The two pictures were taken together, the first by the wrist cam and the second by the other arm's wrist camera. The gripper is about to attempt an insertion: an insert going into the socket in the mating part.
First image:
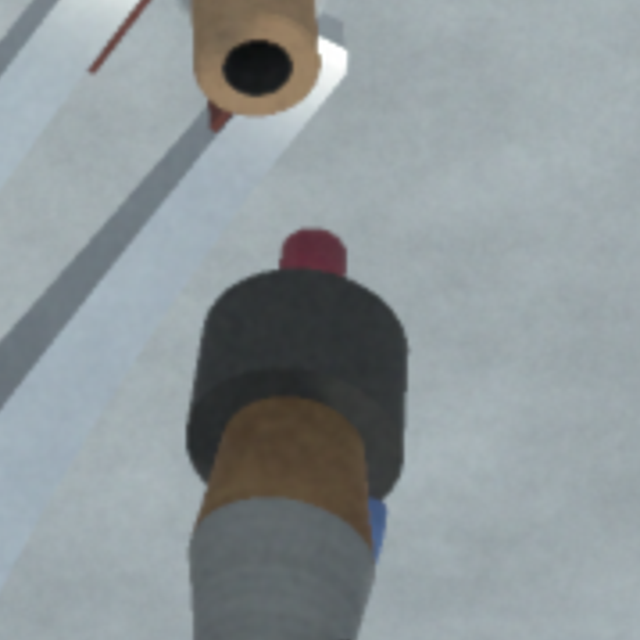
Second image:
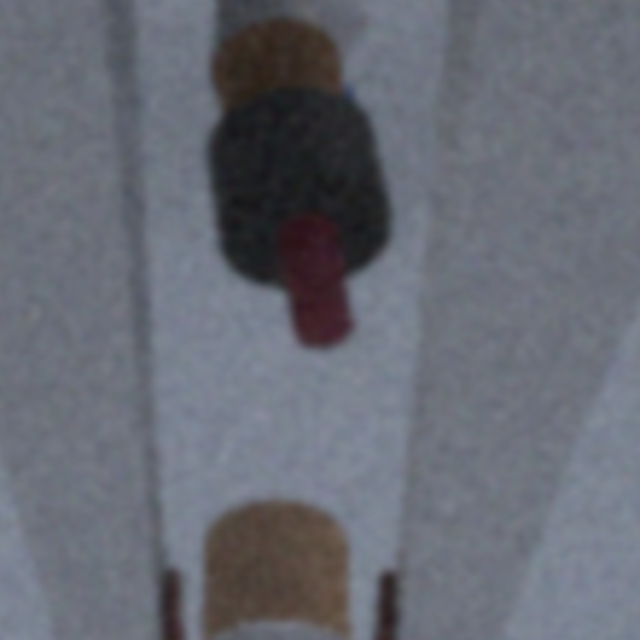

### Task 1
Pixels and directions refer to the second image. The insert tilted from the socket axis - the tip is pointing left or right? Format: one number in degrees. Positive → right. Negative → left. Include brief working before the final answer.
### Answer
Tip at (323, 331)
30 mm back along its center line: (279, 84)
If it were straight, that would be at (316, 98)
The difference has a component of 37.5 px left
At about 10.93 px/mm, that's 37.5 / 10.93 = 3.4 mm
Its tail end leans asin(3.4 / 30) = 7° that way, so its tip points right
Final answer: 7

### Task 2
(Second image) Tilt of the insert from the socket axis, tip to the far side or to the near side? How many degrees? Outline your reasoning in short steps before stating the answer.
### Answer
Tip at (323, 331)
30 mm back along its center line: (279, 84)
If it were straight, that would be at (316, 98)
The difference has a component of 16.3 px to the near side
At about 8.16 px/mm, that's 16.3 / 8.16 = 2.0 mm
Its tail end leans asin(2.0 / 30) = 4° that way, so its tip points to the far side
Final answer: 4° to the far side
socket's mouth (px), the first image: (257, 68)
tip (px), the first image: (314, 252)
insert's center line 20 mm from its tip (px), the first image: (294, 431)
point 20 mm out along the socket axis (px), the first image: (268, 214)
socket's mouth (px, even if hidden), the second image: (275, 540)
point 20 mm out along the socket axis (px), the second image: (274, 348)
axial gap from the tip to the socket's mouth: 22.0 mm
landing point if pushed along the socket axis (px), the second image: (329, 540)
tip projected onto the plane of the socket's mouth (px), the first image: (297, 88)

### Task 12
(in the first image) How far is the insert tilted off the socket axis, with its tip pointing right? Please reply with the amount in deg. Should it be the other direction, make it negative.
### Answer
8

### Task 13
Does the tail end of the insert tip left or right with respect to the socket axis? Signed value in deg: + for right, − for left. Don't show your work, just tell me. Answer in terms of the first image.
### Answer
-8
